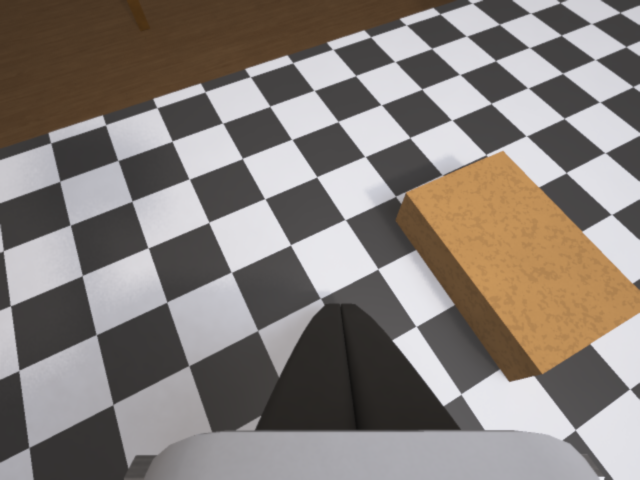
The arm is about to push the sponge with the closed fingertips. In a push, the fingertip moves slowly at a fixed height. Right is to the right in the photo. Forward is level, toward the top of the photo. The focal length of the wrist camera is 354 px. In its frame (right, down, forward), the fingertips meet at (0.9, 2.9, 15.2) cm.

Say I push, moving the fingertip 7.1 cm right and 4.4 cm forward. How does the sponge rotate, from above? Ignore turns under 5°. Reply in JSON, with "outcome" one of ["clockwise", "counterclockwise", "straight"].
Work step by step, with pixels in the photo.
The push goes from (340, 306) to (483, 220).
In the photo, it goes mostly right.
The center of mass is at (505, 256).
The push's line passes above the center of mass.
Pushing right, above the center of mass, turns it clockwise.
Answer: {"outcome": "clockwise"}

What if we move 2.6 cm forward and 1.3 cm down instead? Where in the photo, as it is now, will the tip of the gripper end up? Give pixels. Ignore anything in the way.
(337, 263)

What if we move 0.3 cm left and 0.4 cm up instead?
(333, 303)

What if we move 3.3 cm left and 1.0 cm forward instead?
(264, 283)
